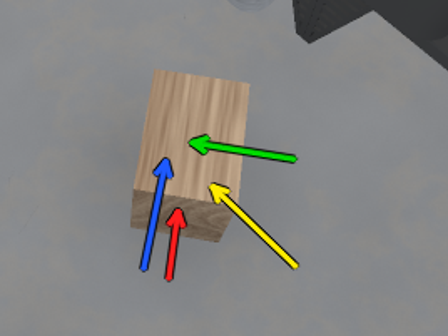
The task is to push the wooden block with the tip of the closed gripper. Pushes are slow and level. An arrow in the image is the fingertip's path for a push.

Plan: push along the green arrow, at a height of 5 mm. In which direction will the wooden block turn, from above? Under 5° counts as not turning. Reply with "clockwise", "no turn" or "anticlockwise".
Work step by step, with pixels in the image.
The push goes from (293, 159) to (192, 142).
In the image, it goes mostly left.
The center of mass is at (187, 158). Projected to the push's height, it's at (183, 174).
The push's line passes above the center of mass.
Pushing left, above the center of mass, turns it counterclockwise.
Answer: anticlockwise
